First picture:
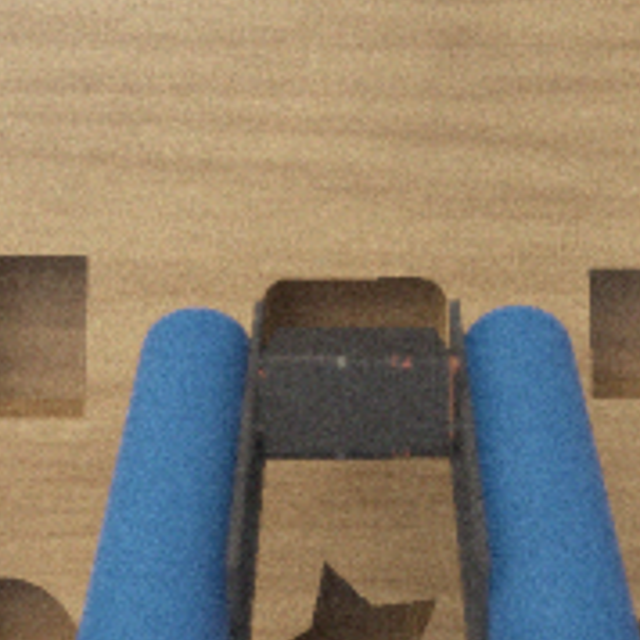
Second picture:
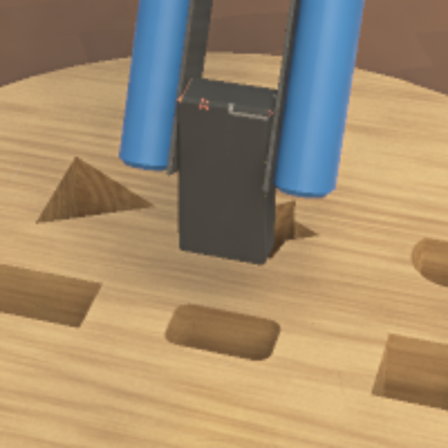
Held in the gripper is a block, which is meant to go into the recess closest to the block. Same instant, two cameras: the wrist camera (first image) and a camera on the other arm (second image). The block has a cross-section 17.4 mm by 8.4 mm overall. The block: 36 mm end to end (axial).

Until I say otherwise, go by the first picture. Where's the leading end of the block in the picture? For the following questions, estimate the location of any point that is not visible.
[355, 366]
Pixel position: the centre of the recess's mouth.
[354, 334]
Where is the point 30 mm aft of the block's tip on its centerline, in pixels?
[357, 400]
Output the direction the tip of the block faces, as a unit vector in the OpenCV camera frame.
[-0.02, 0.15, 0.99]
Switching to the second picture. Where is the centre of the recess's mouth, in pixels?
[222, 331]
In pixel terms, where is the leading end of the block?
[226, 247]
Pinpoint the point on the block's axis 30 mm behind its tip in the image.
[228, 120]
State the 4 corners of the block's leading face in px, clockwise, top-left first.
[192, 230], [270, 244], [261, 265], [182, 250]
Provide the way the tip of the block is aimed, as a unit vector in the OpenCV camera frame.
[0.07, 0.82, 0.57]
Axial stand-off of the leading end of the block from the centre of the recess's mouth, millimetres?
20 mm
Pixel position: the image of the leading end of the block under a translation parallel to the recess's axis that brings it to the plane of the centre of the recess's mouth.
[224, 326]
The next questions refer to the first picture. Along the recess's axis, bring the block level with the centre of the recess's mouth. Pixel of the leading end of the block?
[354, 348]
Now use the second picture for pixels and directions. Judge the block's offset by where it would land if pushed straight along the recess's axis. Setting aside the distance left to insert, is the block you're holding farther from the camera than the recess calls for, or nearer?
Farther
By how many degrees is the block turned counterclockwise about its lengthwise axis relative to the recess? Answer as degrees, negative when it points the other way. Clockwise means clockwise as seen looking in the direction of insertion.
0
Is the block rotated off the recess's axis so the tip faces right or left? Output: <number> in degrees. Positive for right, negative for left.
0
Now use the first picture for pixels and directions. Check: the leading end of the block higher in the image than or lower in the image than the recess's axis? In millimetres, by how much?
Lower, 2 mm
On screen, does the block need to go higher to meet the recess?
Yes
